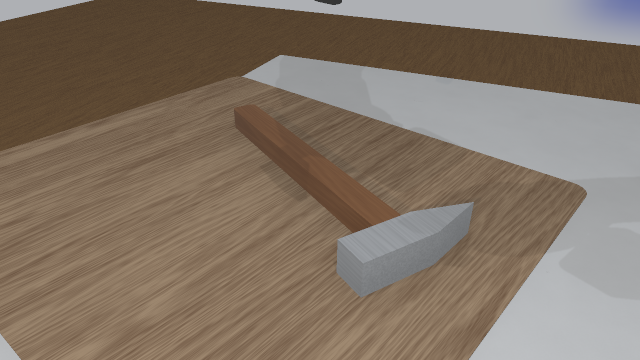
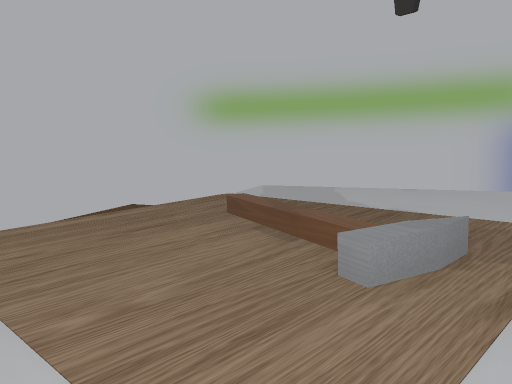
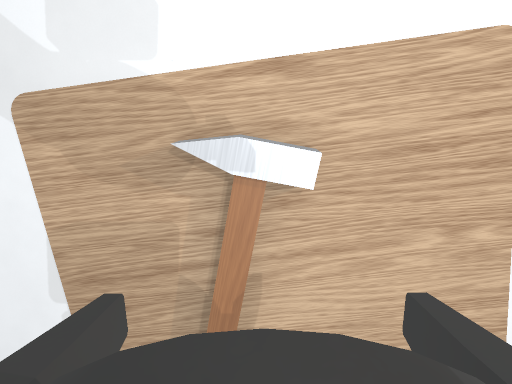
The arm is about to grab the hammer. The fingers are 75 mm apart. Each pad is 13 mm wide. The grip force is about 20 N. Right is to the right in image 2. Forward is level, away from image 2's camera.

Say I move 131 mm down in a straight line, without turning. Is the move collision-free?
Yes.
